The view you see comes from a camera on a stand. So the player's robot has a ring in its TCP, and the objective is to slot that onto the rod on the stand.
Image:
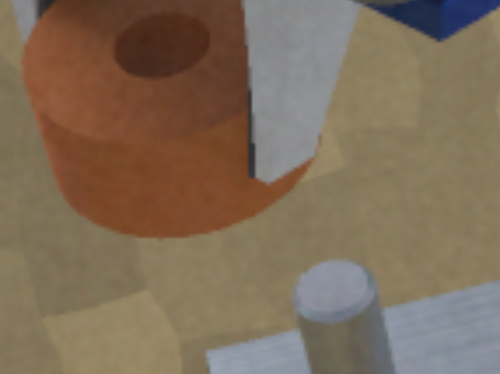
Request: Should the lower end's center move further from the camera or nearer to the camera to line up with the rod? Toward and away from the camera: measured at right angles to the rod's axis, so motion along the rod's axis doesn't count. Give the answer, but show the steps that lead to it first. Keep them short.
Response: Lower end at [188, 142], rod at [332, 286]
Gap along the axis ≈ 32.2 mm
Pushed straight on, it lands at [228, 284]
Its miss has a component of 27.7 px further from the camera
Scale that way ≈ 4.64 px/mm
Offset = 27.7 / 4.64 = 6.0 mm
=> nearer
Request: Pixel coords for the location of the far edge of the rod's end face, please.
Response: [326, 261]
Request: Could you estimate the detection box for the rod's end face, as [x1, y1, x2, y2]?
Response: [297, 260, 367, 312]
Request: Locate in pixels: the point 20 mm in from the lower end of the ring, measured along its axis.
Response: [162, 45]
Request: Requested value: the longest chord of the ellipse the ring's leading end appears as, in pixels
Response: 272 px
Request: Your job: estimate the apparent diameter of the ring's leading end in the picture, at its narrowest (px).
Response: 182 px
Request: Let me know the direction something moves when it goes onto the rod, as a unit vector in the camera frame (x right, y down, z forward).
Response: [0.00, 0.70, 0.71]
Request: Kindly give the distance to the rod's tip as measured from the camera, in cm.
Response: 48.8 cm
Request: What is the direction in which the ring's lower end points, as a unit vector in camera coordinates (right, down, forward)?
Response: [0.00, 0.70, 0.71]
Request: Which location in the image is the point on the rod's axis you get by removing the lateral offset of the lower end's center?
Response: [298, 143]
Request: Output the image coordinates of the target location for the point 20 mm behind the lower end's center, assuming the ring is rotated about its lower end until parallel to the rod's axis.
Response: [161, 46]
